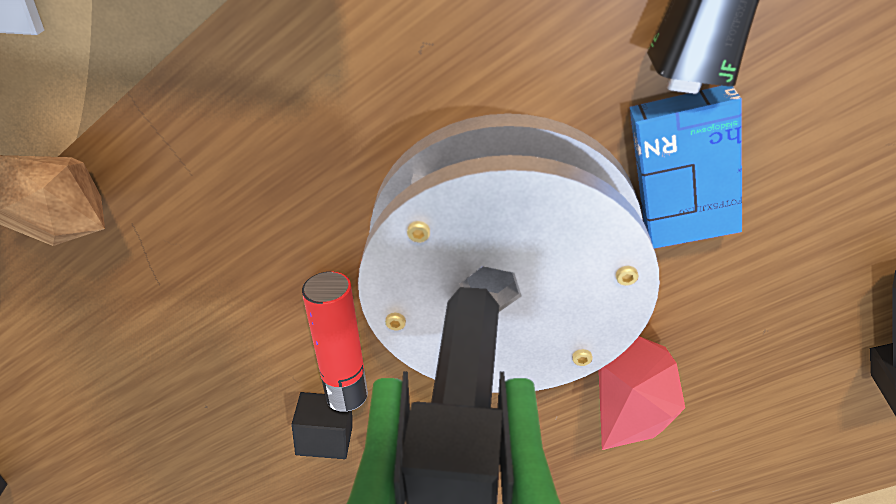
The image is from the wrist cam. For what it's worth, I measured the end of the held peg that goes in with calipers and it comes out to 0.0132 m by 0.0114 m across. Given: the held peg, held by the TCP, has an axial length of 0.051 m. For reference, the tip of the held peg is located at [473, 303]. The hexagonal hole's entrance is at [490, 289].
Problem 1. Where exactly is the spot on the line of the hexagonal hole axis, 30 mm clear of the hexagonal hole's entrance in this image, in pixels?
[491, 384]
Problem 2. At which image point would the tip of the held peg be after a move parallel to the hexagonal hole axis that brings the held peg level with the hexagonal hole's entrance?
[473, 299]
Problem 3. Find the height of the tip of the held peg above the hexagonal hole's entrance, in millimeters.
1.4 mm
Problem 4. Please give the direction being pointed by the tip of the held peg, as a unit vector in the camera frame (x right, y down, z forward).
[0.11, -0.68, 0.72]
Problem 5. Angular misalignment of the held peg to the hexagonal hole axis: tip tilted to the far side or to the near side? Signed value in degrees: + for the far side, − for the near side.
-5
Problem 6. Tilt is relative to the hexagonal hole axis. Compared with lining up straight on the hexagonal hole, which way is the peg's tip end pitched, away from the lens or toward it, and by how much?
Toward the lens, 5°
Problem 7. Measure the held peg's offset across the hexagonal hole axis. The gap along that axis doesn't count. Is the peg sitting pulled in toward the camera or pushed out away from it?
Pushed out away from the camera, 3.4 mm.
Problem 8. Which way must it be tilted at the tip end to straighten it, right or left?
left
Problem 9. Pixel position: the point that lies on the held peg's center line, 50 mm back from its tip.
[450, 493]
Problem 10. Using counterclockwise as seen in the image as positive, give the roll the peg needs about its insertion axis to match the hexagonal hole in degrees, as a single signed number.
-15
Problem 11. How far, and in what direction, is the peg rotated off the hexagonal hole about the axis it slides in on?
15 degrees counterclockwise
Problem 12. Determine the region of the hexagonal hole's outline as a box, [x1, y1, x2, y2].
[463, 268, 518, 309]
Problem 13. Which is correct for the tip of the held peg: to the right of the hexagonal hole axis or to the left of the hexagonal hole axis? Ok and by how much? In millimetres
Left, 4.3 mm
